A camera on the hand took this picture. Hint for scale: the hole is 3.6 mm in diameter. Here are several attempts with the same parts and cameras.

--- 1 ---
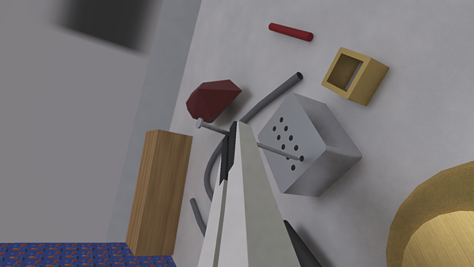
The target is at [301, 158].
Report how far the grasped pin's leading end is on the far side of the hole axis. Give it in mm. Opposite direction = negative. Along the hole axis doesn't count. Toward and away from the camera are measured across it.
-0.1

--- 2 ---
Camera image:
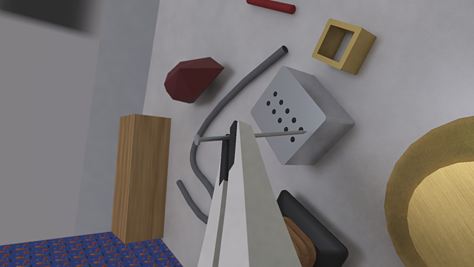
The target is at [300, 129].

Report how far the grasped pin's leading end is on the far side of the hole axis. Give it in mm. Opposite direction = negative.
-7.4

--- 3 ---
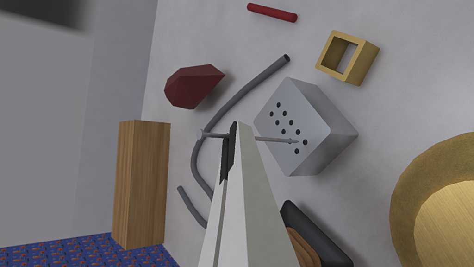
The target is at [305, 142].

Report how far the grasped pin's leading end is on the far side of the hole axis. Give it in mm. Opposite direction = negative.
0.0

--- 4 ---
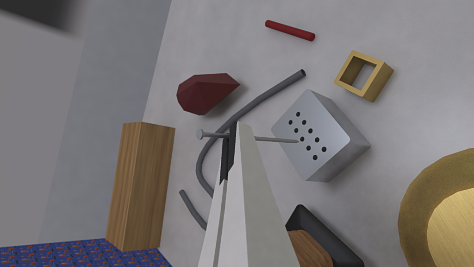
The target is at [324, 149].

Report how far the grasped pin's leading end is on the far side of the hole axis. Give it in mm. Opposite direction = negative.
0.3

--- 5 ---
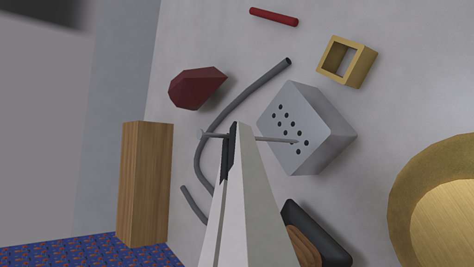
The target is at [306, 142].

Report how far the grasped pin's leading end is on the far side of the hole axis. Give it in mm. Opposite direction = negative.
-3.9

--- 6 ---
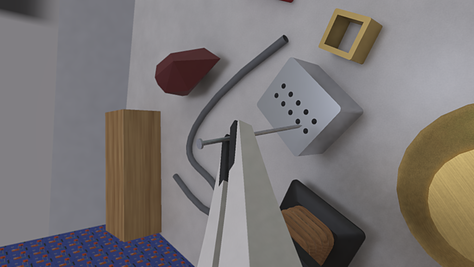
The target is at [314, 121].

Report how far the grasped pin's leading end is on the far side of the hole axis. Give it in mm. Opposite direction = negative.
0.6

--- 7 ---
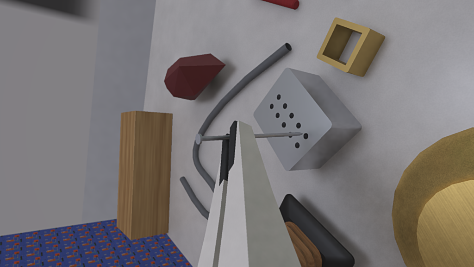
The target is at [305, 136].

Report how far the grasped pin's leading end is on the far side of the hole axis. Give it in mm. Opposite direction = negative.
1.1

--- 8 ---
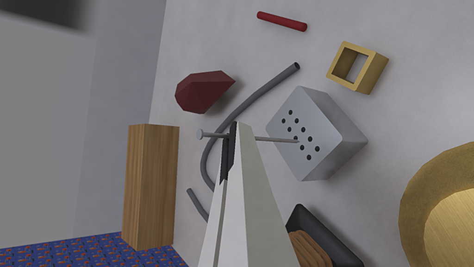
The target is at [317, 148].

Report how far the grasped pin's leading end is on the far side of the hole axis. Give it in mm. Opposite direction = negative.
-0.4
